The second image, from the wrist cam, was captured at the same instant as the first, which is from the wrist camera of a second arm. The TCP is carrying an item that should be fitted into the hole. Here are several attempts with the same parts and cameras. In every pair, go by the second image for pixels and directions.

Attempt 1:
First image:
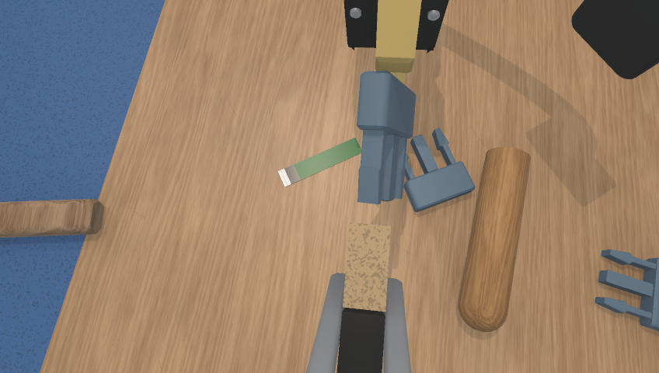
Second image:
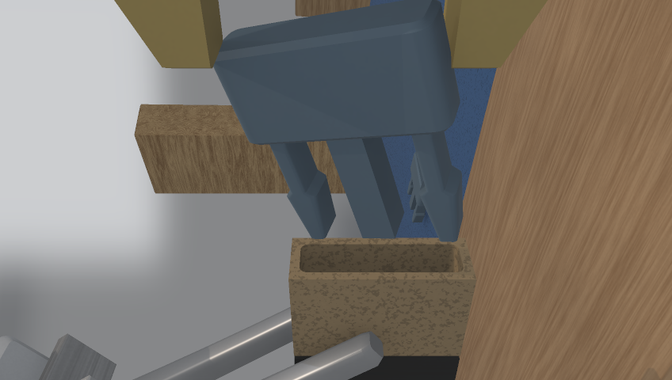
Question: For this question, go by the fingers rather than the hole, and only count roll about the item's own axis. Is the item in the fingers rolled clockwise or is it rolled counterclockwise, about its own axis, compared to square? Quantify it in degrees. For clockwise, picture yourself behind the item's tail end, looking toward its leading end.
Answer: clockwise, 20 degrees
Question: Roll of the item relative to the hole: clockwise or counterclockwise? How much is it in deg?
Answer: clockwise, 20 degrees
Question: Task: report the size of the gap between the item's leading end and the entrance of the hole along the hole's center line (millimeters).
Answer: 11.3 mm

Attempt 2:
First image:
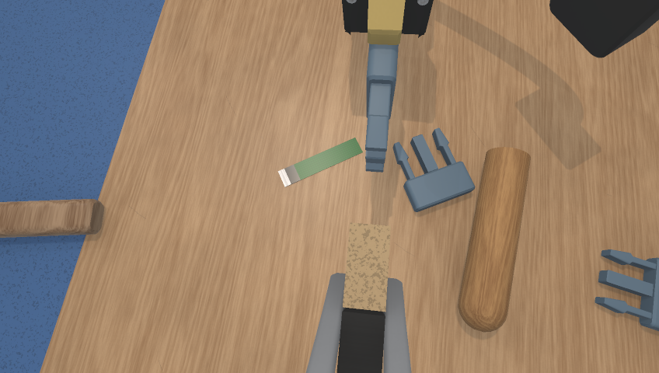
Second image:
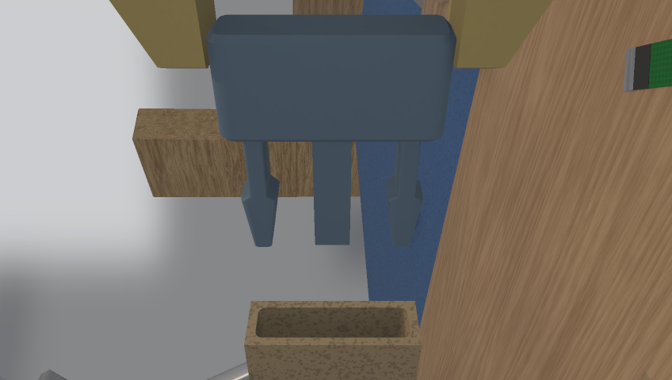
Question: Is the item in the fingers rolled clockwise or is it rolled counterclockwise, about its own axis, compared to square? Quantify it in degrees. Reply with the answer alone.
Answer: 0 degrees
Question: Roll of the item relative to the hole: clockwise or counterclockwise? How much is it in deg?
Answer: 0 degrees
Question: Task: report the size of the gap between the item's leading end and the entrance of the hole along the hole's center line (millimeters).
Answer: 25.4 mm

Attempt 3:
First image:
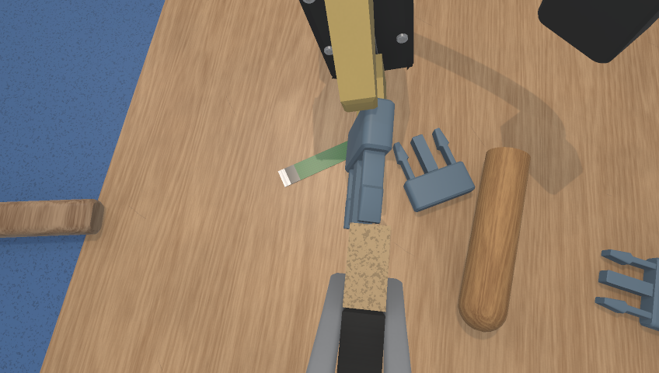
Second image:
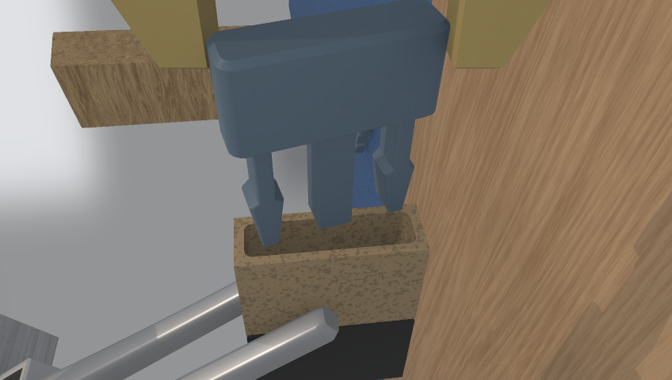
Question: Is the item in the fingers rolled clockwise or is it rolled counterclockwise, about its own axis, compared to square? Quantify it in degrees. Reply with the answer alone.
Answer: counterclockwise, 21 degrees
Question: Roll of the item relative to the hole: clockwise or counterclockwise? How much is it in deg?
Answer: counterclockwise, 13 degrees
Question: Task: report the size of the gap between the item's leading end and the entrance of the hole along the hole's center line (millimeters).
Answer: 1.5 mm

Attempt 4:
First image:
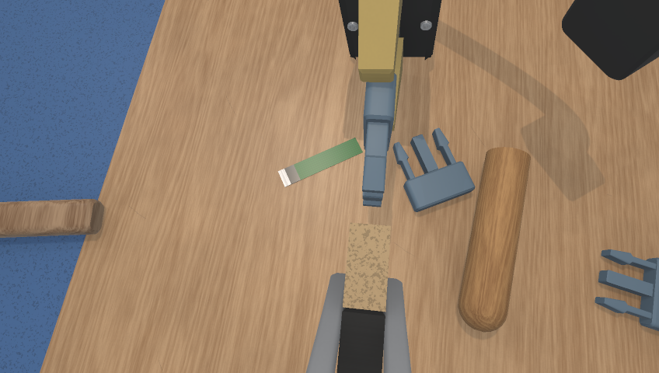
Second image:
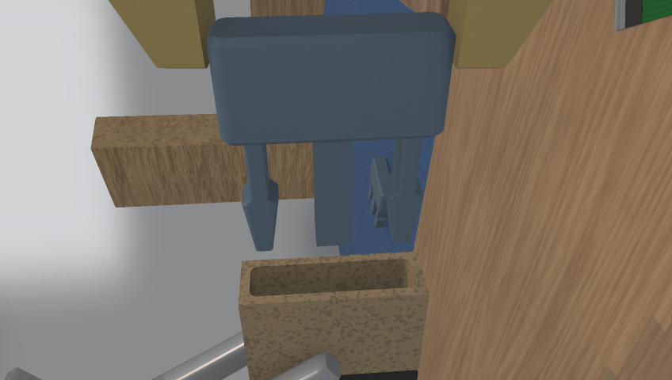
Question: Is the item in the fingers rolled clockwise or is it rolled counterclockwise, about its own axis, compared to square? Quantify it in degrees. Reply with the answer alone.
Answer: counterclockwise, 4 degrees
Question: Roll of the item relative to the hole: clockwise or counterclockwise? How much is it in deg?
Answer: 0 degrees
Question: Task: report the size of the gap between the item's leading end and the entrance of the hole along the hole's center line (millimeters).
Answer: 11.3 mm

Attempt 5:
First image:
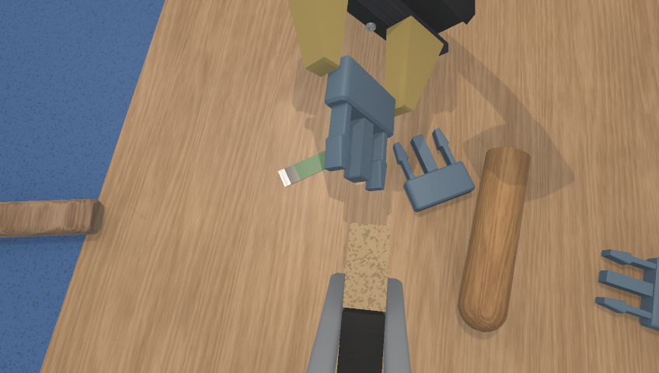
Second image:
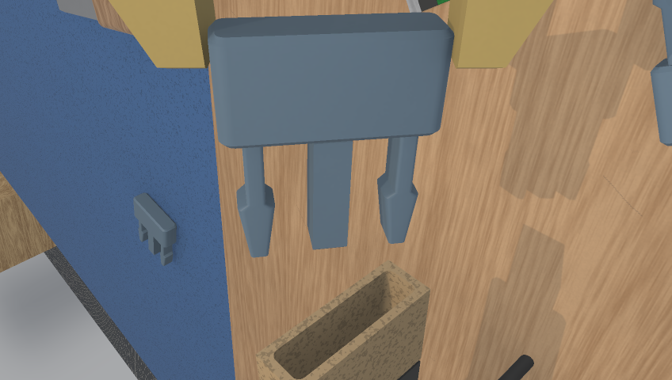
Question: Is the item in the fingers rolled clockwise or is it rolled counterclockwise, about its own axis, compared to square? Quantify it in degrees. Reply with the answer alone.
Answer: counterclockwise, 10 degrees
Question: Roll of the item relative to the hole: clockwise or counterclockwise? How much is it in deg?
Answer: clockwise, 33 degrees
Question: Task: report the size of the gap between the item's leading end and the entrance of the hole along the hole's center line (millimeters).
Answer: 18.0 mm

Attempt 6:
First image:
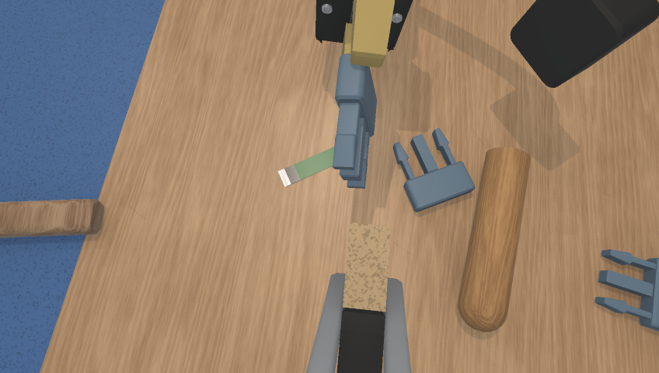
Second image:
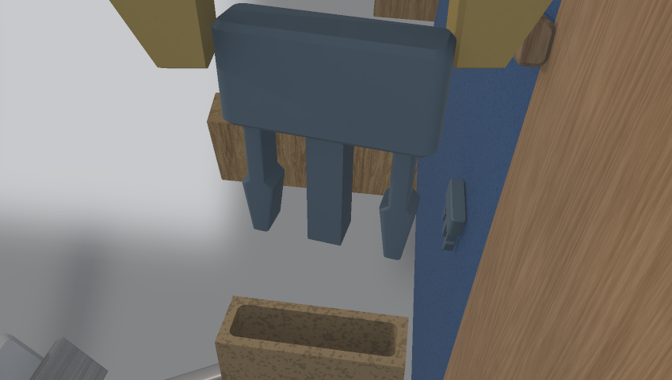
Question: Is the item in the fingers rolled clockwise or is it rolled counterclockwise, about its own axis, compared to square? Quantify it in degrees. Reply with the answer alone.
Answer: clockwise, 17 degrees
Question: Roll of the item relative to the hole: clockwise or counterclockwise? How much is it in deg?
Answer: clockwise, 8 degrees
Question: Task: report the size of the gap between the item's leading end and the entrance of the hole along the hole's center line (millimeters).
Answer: 18.7 mm
